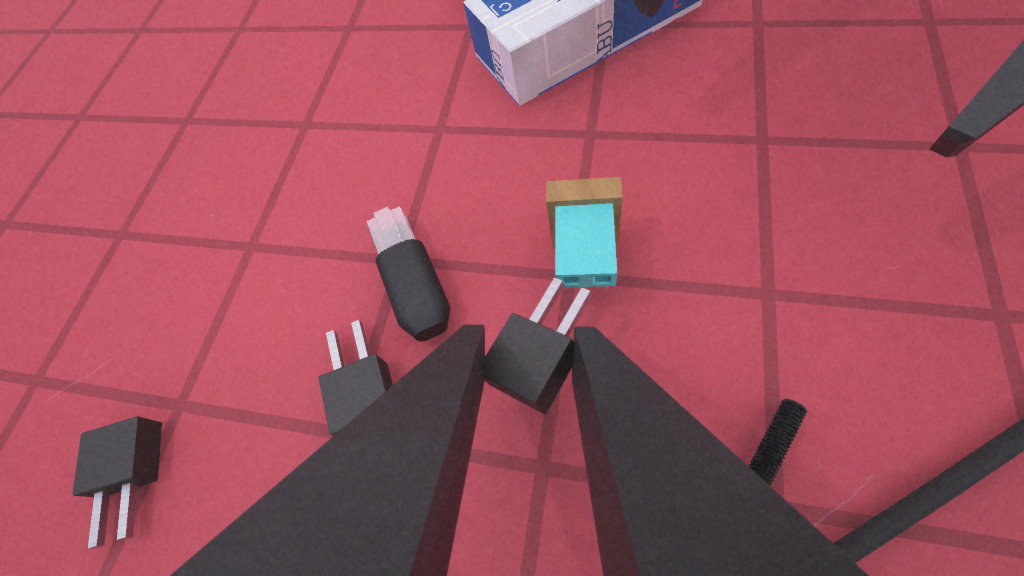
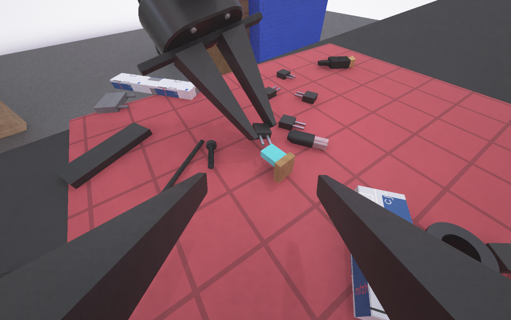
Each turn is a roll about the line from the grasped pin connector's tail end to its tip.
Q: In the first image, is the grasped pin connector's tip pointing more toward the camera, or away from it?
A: away

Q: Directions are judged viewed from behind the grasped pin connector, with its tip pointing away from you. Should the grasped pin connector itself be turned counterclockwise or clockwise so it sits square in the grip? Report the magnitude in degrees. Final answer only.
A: 20 deg clockwise

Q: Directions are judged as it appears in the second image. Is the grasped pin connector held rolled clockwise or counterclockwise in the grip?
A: clockwise
